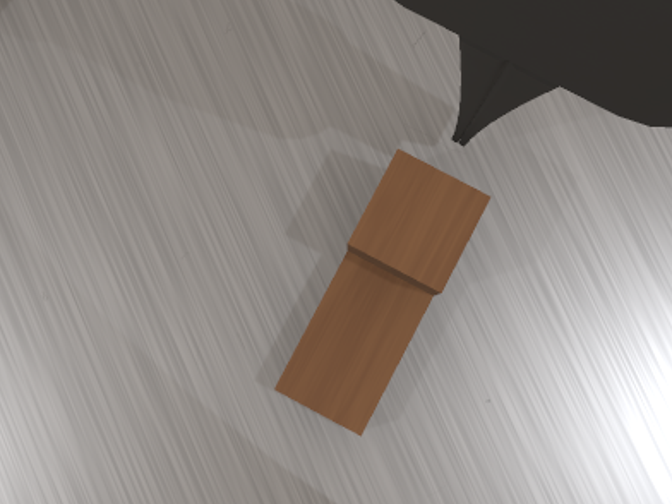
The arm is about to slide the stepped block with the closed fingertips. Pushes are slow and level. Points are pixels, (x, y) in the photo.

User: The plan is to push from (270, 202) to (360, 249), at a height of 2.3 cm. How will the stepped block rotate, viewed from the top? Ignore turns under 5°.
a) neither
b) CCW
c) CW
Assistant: a

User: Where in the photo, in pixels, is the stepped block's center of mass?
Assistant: (392, 269)

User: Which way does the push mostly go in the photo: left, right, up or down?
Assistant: right
